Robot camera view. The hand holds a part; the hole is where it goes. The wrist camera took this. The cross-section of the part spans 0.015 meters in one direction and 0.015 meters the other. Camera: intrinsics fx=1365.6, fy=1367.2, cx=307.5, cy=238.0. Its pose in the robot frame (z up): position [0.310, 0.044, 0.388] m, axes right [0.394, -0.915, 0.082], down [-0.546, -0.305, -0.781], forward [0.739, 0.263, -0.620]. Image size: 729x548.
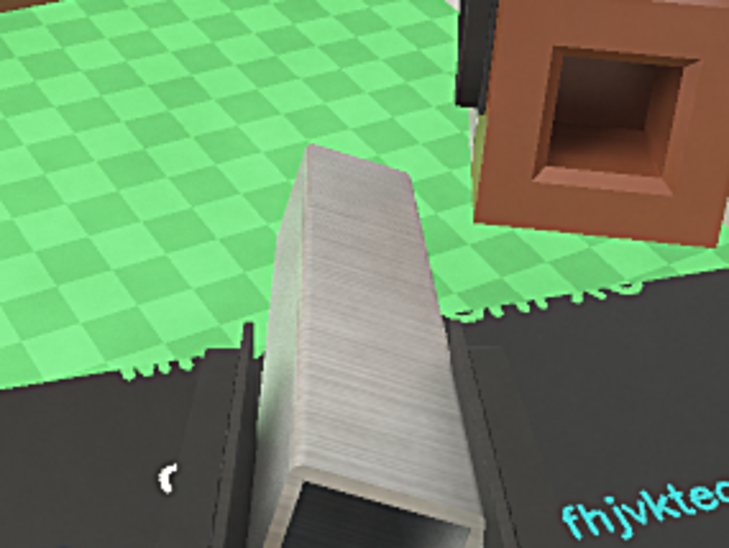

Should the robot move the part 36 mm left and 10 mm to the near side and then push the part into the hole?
Not yet. That move goes the wrong way. Tilt the part's tail end 5° left and 6° to the far side, pivoting on its leading end. Twist it 13° counterclockwise, as seen from its tail end. Shift the part 36 mm right and 10 mm to the near side. Then guide it straight in.
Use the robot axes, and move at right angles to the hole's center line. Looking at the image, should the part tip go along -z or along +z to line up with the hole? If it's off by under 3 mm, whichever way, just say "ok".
+z
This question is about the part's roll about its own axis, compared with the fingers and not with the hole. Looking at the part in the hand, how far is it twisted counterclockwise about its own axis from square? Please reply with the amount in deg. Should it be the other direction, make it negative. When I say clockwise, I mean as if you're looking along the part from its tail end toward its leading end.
-18
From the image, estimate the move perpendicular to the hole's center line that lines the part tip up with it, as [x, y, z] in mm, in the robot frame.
[13.3, -31.2, 16.4]
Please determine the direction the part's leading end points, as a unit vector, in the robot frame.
[0.88, 0.34, -0.34]
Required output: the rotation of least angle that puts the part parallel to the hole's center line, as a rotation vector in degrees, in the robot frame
[1, -7, -4]
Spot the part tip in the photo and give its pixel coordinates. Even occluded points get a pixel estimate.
[343, 208]
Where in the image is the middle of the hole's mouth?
[614, 122]
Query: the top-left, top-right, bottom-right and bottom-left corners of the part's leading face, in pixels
[307, 141], [413, 174], [378, 274], [274, 242]
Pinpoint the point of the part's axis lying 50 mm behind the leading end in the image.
[350, 354]
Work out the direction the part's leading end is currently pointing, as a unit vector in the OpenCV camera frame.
[0.01, -0.31, 0.95]
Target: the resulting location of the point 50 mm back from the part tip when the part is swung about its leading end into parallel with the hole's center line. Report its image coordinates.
[310, 404]
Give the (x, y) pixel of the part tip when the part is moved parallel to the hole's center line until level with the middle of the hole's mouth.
[344, 204]
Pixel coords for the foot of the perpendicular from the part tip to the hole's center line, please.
[616, 126]
